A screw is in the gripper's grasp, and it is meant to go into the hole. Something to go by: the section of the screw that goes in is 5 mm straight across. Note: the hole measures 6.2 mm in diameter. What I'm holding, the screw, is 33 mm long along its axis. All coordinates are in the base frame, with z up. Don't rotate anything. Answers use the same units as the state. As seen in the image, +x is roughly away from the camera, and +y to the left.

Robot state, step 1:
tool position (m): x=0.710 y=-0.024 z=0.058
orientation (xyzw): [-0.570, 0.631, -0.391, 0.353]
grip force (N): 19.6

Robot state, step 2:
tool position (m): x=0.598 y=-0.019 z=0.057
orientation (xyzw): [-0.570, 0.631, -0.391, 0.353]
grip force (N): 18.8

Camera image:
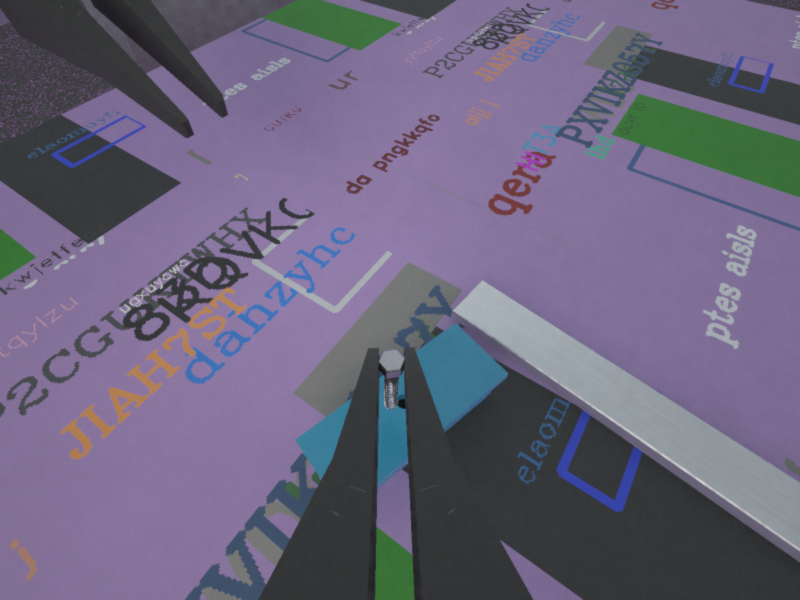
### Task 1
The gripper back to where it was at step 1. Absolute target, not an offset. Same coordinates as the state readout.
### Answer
x=0.710 y=-0.024 z=0.058
